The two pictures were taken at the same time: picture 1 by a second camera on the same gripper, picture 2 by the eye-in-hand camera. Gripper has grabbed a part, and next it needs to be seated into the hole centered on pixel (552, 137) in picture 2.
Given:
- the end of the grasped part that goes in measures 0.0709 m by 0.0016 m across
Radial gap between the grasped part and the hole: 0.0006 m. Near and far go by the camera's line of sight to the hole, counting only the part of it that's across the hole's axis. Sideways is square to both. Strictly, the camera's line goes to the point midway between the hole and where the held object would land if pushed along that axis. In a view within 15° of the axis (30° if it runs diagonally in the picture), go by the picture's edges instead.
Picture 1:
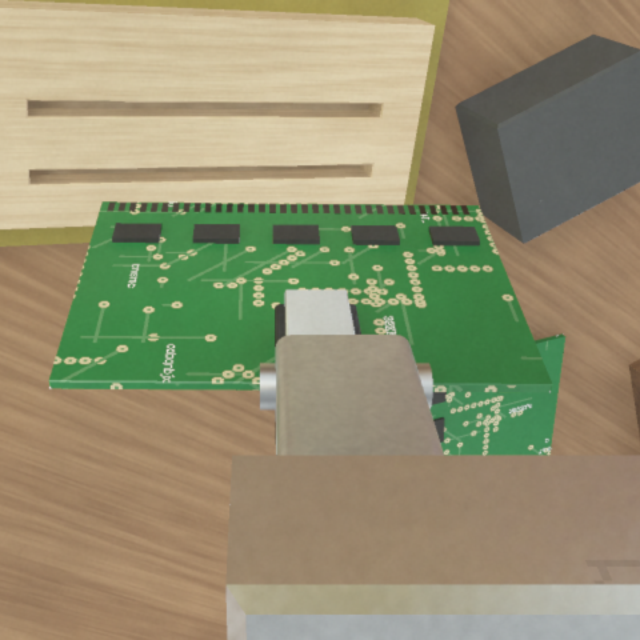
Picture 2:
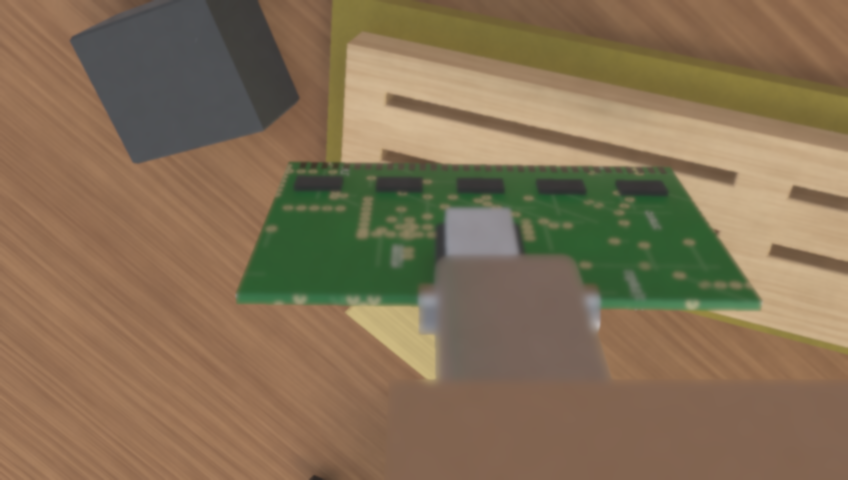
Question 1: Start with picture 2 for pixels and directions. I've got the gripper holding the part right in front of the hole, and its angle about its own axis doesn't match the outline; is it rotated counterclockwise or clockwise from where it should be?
It's rotated 6° counterclockwise from where it should be.
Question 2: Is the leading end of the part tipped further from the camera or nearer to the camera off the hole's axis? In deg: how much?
further, 14 degrees
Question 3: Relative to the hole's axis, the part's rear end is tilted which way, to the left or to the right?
right
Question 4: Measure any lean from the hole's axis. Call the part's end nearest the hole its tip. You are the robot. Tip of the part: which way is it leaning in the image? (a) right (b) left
b
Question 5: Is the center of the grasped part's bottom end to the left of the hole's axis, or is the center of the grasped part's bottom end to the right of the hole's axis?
left
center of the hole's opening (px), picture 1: (212, 174)
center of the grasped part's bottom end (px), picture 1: (290, 206)
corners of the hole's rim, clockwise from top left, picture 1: (30, 170), (372, 164), (370, 177), (31, 185)
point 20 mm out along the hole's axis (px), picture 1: (241, 209)
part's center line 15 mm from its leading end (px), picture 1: (293, 247)
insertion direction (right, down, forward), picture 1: [-0.32, -0.46, 0.83]
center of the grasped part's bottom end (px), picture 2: (479, 167)
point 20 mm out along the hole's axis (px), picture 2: (530, 180)
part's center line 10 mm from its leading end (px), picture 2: (482, 187)
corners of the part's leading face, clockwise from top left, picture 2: (296, 161), (662, 166), (661, 174), (297, 169)
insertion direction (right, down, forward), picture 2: [0.32, -0.49, 0.81]
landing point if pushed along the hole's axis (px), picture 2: (505, 127)
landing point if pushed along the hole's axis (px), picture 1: (258, 172)
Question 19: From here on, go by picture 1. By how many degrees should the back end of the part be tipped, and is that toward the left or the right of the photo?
18°, toward the right.
